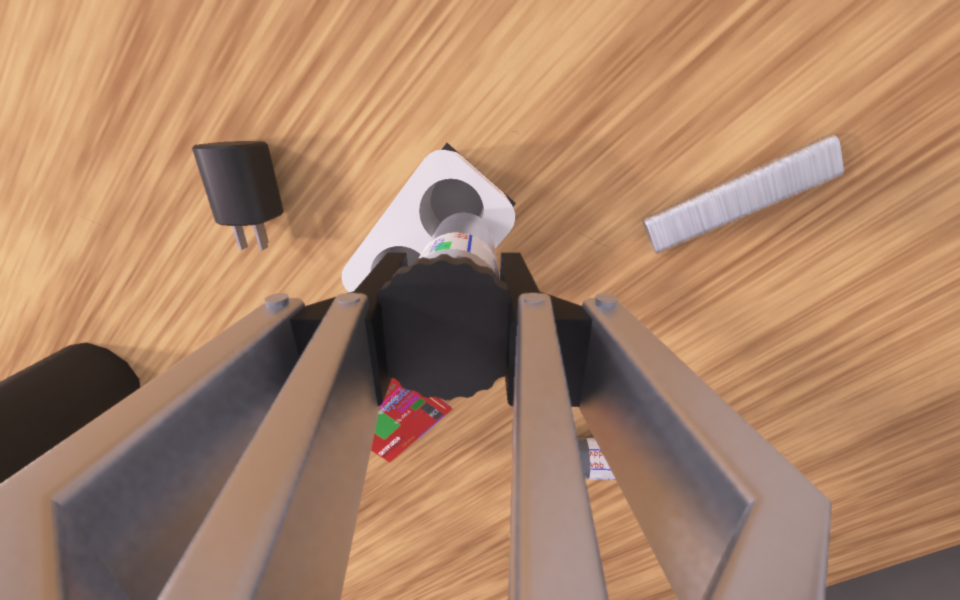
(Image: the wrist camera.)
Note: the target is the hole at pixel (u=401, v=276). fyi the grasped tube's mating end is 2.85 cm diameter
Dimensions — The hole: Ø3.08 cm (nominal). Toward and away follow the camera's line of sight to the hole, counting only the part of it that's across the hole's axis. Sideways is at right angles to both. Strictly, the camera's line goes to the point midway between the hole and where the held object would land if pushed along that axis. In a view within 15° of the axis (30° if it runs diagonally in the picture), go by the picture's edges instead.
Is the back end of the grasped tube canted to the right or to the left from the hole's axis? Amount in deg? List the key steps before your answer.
Leading end at [464, 242]
50 mm back along its center line: [457, 272]
If it were straight, that would be at [458, 272]
The difference has a component of 0.7 px to the left
At about 2.83 px/mm, that's 0.7 / 2.83 = 0.2 mm
Its back end leans asin(0.2 / 50) = 0° that way
Final answer: 0 degrees

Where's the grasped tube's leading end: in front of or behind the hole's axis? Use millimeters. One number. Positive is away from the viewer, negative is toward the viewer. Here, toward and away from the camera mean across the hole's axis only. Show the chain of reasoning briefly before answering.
Leading end at [464, 242], hole at [401, 276]
Gap along the axis ≈ 3.7 mm
Pushed straight in, it lands at [464, 241]
Its miss has a component of 58.7 px toward the viewer
Scale that way ≈ 1.95 px/mm
Offset = 58.7 / 1.95 = 30.1 mm
Final answer: -30.1
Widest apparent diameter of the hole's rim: 63 px
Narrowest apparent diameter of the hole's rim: 57 px
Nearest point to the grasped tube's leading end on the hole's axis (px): [399, 278]
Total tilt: 0 degrees
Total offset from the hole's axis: 36.6 mm
